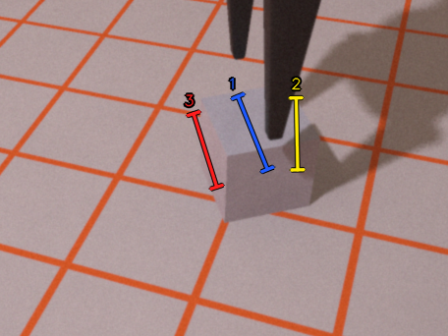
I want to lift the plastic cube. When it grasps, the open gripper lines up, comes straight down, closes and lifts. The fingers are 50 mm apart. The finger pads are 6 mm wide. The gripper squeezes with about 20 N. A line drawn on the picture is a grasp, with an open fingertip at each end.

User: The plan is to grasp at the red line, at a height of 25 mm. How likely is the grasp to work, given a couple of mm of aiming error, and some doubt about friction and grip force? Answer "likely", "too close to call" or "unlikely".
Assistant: unlikely
